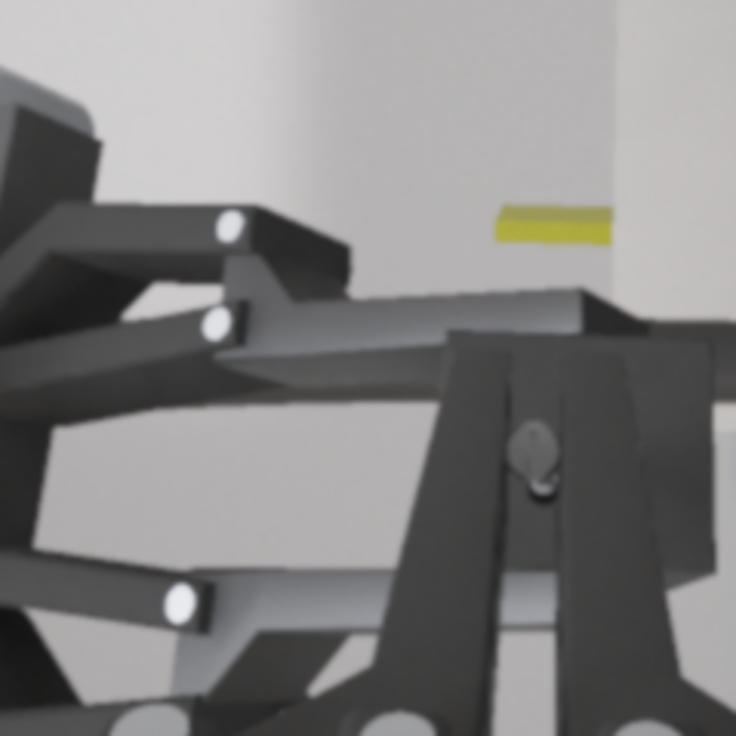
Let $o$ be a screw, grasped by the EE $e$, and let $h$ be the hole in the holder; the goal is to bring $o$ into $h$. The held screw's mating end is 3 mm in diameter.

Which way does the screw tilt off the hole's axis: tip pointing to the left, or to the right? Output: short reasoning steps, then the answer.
Tip at (545, 480)
20 mm back along its center line: (536, 458)
If it were straight, that would be at (547, 458)
The difference has a component of 11.4 px to the left
At about 9.57 px/mm, that's 11.4 / 9.57 = 1.2 mm
Its rear end leans asin(1.2 / 20) = 3° that way, so its tip points to the right
Answer: right
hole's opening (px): (545, 486)
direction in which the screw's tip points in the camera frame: [0.05, 0.38, 0.92]
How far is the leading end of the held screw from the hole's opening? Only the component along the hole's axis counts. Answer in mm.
Can't tell exactly when looking along the axis: about 0 to 11 mm. A side view would help.
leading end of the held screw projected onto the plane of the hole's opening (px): (544, 486)
